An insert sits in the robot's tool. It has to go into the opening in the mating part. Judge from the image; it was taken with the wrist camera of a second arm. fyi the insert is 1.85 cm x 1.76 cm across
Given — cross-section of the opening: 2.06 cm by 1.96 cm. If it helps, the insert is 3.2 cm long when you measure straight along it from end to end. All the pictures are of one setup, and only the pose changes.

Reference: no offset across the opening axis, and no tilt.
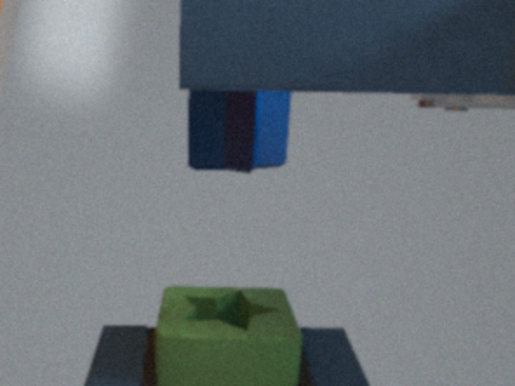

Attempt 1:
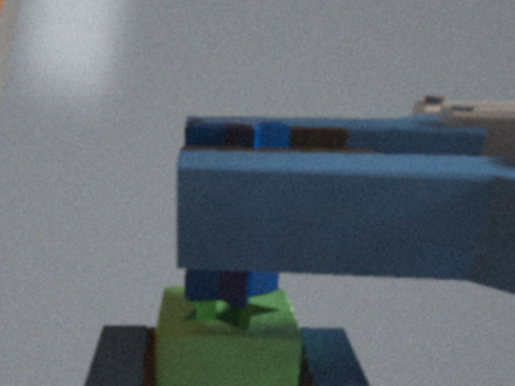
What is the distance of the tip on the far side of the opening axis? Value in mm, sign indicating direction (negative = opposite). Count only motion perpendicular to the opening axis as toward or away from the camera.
-2.5
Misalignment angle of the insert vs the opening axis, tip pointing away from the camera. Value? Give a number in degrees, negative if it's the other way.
0.1
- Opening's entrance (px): (226, 308)
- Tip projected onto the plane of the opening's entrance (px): (226, 313)

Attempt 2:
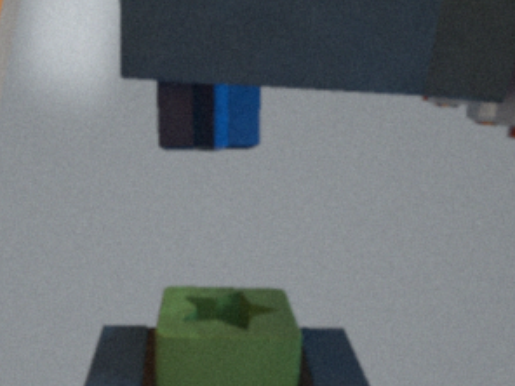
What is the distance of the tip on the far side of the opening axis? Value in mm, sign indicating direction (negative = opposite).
4.1
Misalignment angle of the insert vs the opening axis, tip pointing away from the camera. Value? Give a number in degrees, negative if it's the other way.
-2.9
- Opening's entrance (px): (226, 308)
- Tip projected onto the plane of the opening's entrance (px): (203, 300)

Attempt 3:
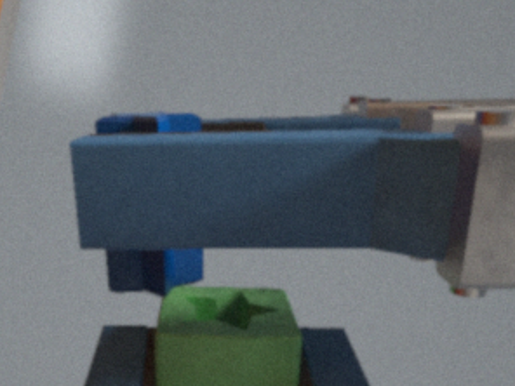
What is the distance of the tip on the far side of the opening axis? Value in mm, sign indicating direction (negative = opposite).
-0.1
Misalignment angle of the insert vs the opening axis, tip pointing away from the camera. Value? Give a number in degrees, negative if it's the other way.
0.2
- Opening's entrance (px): (226, 308)
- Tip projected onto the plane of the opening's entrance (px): (154, 307)

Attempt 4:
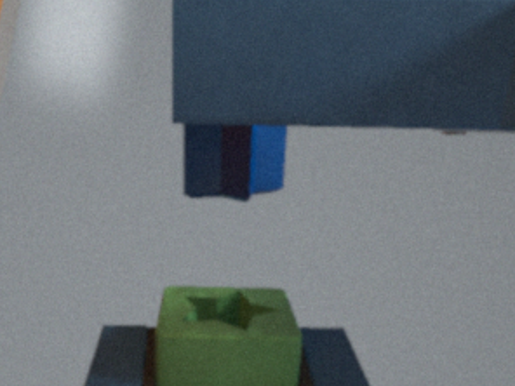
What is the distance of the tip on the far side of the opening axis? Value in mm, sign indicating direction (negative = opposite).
-2.2
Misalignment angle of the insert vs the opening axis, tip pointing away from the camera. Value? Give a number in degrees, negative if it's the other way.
2.0
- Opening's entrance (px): (226, 308)
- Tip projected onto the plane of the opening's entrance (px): (224, 313)

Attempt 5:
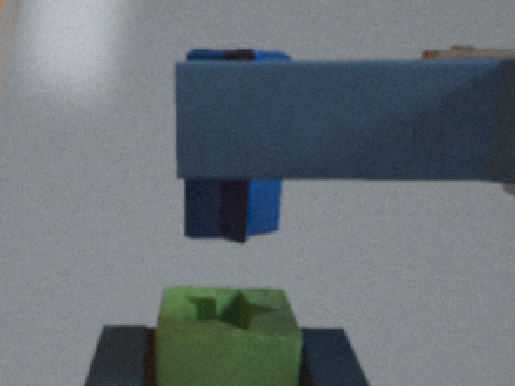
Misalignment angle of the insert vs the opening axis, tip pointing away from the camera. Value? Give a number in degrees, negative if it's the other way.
0.0
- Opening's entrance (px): (226, 308)
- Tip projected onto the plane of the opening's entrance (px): (223, 308)

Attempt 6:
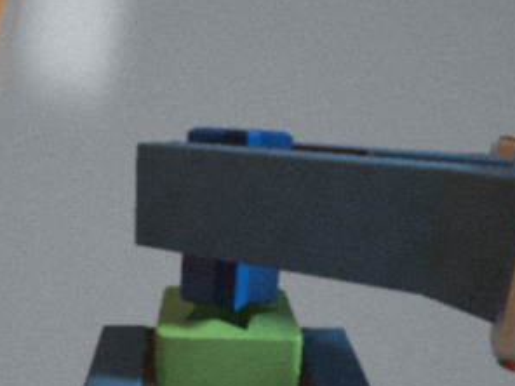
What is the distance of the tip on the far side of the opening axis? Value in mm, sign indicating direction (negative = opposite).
-1.7
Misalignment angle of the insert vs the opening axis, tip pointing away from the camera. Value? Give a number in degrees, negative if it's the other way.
-2.8
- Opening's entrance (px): (226, 308)
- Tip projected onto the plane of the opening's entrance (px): (225, 312)
